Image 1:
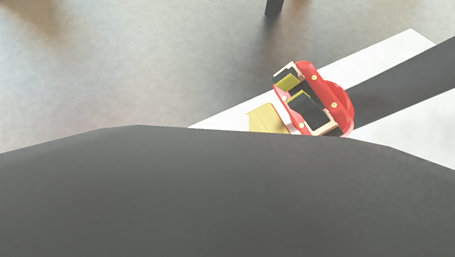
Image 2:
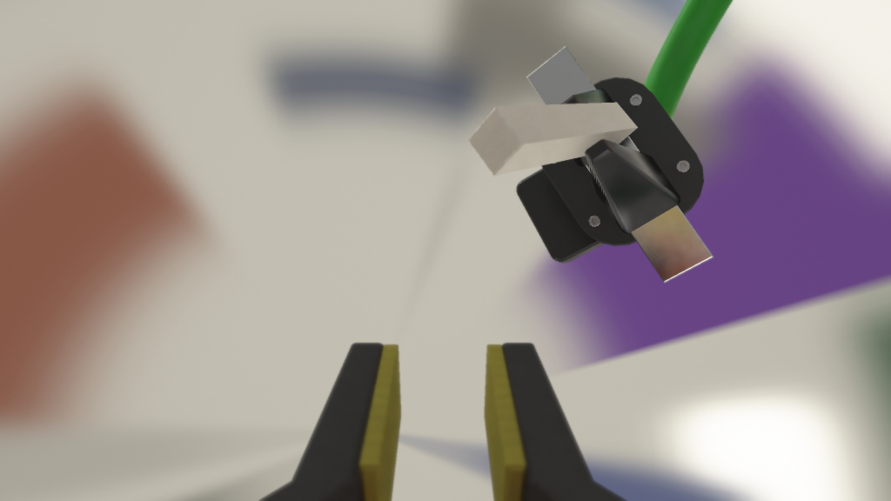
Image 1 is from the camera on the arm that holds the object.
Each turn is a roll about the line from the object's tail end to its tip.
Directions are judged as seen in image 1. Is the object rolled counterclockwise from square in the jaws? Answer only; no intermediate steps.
No
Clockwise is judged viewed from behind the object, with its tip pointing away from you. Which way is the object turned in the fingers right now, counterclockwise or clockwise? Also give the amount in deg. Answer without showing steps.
Clockwise, 4°
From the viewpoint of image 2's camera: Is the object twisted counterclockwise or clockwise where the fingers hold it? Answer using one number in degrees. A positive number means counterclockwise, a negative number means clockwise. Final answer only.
4
